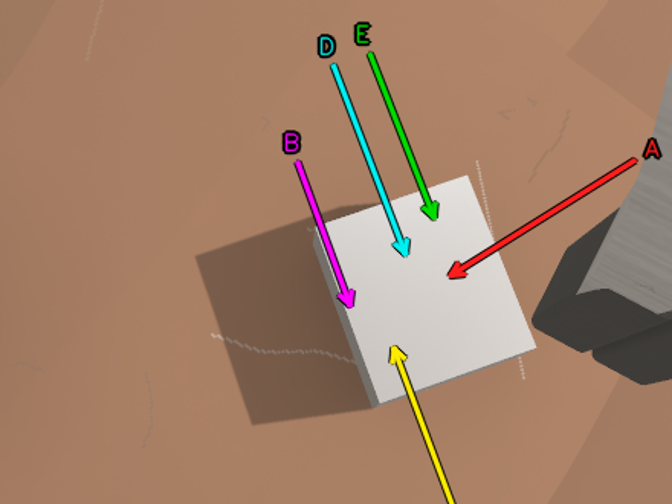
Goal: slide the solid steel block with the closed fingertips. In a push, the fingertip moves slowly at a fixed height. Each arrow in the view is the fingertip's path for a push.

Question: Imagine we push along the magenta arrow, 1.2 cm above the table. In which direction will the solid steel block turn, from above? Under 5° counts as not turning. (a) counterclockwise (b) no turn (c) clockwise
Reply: a
